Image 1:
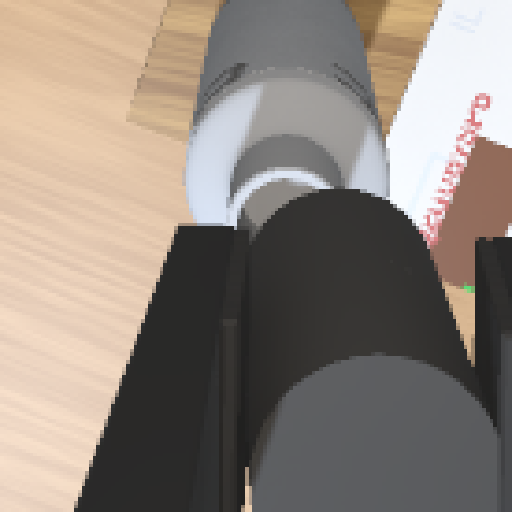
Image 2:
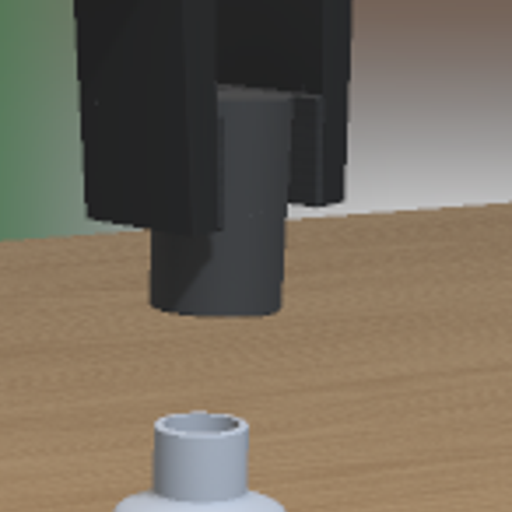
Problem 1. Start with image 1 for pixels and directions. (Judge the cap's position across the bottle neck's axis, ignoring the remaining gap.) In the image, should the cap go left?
Yes
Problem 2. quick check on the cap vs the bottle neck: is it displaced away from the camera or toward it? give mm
toward the camera, 1.8 mm
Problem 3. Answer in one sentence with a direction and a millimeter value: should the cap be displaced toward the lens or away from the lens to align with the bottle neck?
It should be displaced 1.8 mm away from the lens.
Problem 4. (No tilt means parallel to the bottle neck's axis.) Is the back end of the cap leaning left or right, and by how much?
Right, 3°
